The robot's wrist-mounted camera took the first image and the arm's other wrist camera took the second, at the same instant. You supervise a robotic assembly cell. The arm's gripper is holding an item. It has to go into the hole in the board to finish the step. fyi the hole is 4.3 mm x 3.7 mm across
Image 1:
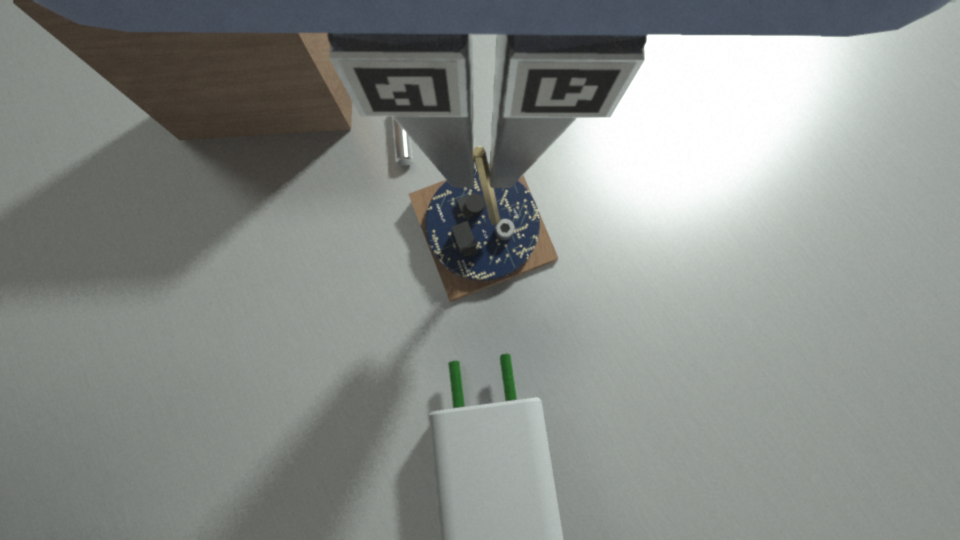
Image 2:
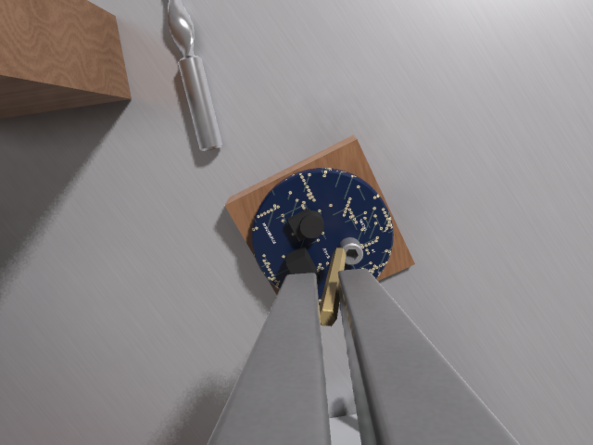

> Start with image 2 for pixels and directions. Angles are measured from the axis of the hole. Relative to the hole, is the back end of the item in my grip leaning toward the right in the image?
No

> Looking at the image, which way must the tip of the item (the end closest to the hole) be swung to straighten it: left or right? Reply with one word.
left

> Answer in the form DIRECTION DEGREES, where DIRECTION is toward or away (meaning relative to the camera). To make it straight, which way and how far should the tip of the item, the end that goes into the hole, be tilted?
toward 9

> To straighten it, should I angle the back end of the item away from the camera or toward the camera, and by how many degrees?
Away from the camera, 9 degrees

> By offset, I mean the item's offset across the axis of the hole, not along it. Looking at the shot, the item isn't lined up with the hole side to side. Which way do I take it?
Right

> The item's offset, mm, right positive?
-4 mm

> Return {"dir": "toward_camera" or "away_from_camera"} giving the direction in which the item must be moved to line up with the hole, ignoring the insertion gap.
{"dir": "away_from_camera"}

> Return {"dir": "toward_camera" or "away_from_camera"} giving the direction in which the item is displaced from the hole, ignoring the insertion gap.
{"dir": "toward_camera"}

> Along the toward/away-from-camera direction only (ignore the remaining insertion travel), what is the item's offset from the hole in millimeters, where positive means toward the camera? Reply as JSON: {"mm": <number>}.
{"mm": 3}
